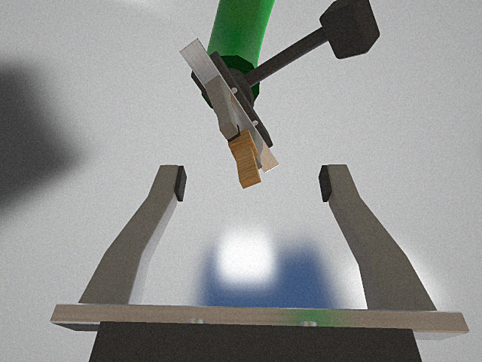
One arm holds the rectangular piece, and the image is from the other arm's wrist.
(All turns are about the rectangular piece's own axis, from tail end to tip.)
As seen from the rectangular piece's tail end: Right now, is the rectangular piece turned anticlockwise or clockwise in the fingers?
anticlockwise
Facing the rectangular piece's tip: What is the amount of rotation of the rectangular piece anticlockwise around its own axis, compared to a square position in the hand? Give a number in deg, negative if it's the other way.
-10
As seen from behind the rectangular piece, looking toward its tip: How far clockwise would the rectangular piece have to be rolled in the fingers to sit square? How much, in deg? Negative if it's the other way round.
+10
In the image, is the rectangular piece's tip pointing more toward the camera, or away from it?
toward
